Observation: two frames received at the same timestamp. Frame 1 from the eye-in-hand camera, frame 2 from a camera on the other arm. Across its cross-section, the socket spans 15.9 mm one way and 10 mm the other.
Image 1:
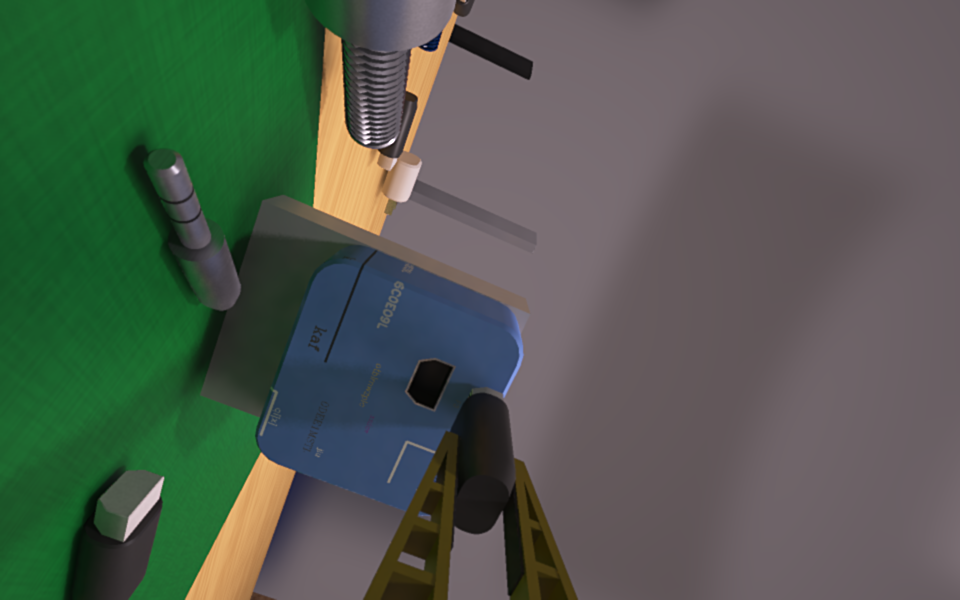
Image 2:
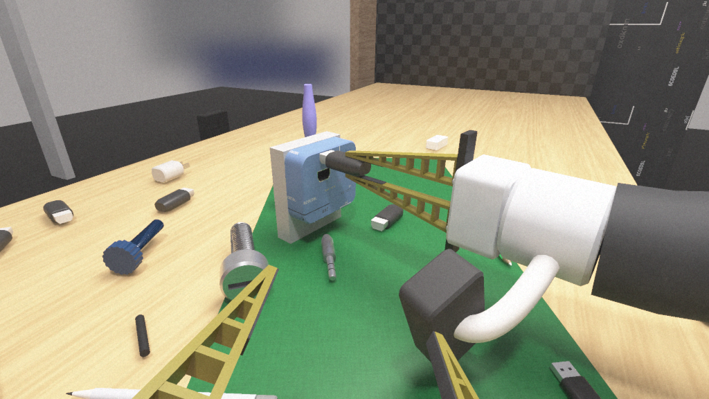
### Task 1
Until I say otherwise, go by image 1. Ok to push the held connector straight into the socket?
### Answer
No. Move the held connector 1.64 cm left and 0.64 cm to the near side. Then push it straight in.
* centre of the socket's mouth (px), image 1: [428, 382]
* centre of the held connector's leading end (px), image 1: [479, 408]
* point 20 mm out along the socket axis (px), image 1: [422, 414]
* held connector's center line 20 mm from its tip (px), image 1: [479, 442]
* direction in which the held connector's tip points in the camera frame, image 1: [0.00, -0.29, 0.96]
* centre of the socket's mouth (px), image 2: [323, 174]
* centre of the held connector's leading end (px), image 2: [325, 156]
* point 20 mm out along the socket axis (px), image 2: [339, 180]
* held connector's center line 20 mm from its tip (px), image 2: [341, 161]
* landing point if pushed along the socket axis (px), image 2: [324, 156]
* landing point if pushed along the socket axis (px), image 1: [479, 405]
